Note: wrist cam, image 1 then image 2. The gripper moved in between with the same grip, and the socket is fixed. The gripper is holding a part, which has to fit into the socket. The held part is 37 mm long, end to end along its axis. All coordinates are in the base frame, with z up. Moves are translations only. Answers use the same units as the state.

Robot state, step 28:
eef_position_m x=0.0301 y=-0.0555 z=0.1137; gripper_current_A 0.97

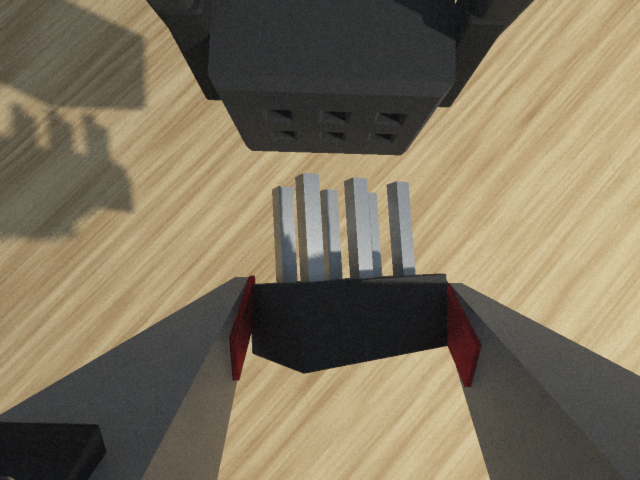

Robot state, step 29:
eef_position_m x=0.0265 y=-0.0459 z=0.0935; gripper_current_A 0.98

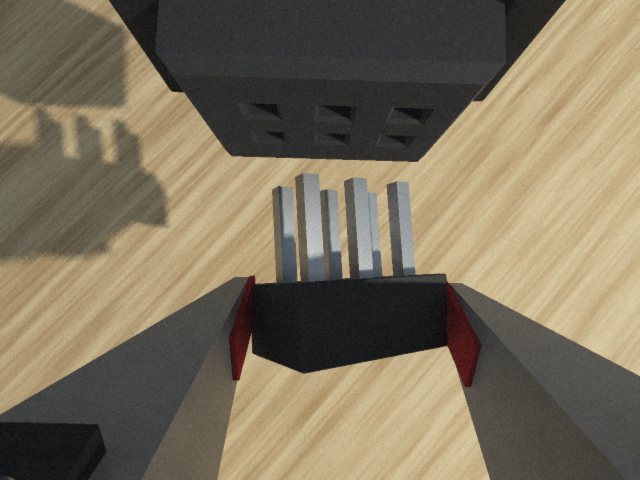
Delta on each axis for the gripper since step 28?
x=-0.0036 y=0.0096 z=-0.0202
